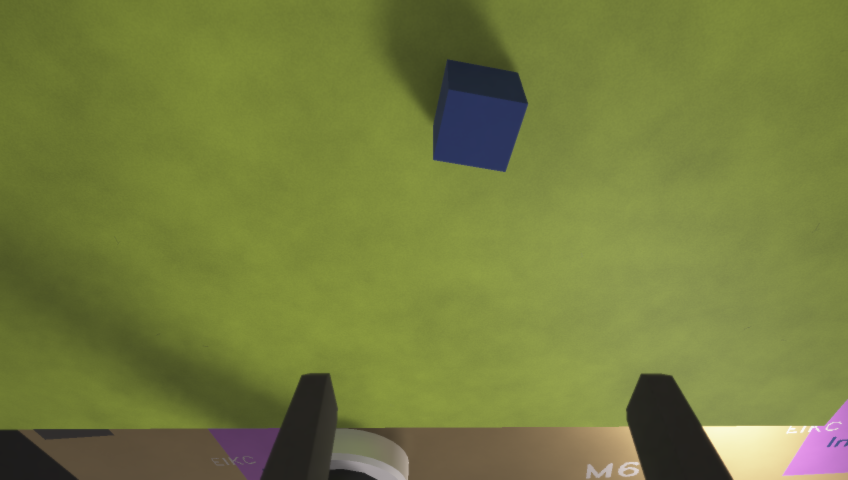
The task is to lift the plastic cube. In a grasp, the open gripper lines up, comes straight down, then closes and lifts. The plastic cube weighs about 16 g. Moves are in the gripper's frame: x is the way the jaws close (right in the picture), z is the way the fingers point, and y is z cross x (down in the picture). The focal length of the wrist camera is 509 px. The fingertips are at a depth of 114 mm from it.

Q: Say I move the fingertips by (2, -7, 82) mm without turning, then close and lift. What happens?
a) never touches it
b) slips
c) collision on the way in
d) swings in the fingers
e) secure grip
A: a
